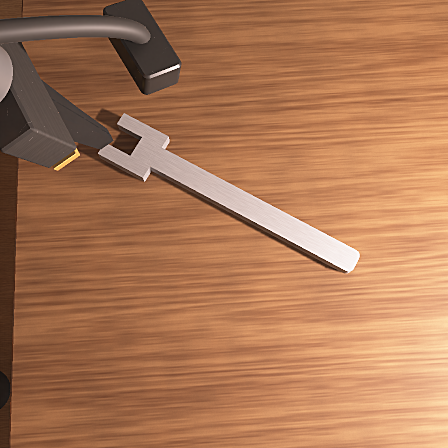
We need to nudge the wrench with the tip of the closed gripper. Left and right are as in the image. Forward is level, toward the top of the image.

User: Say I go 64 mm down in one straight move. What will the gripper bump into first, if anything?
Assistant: The wrench
